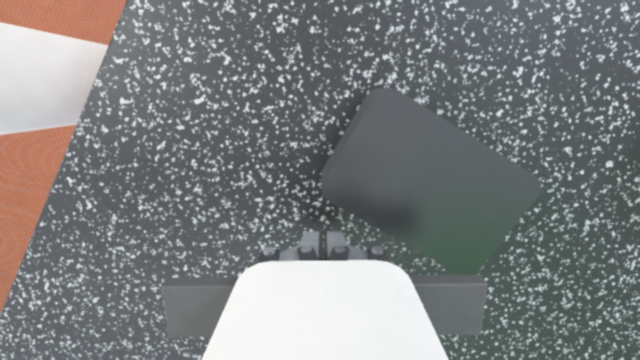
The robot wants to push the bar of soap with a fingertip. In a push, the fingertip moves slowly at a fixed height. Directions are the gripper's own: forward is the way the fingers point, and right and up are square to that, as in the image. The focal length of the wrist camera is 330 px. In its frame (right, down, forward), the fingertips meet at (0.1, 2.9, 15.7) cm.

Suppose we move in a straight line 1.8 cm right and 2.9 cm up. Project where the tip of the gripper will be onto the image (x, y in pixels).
(361, 182)

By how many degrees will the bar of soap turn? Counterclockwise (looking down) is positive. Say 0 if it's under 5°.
-20
